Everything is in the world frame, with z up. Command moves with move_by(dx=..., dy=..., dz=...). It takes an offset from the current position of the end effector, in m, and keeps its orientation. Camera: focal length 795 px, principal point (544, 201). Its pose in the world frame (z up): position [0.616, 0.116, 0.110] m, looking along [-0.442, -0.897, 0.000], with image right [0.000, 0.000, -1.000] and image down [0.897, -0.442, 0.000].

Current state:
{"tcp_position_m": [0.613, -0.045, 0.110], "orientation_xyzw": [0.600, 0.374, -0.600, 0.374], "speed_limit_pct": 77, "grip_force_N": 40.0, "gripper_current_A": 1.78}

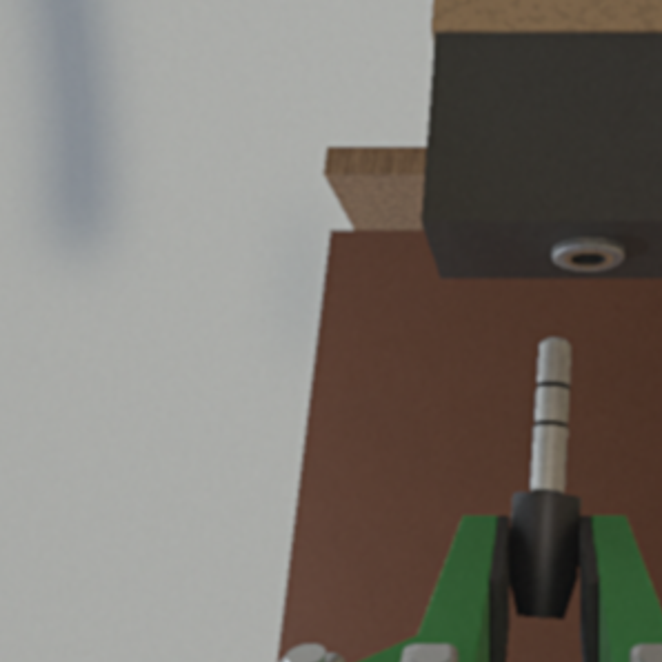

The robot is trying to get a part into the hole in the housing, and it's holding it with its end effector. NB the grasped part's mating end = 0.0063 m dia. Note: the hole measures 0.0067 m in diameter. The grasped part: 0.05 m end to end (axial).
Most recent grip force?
40.0 N
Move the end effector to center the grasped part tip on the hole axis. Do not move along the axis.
move_by(dx=0.000, dy=0.021, dz=-0.006)
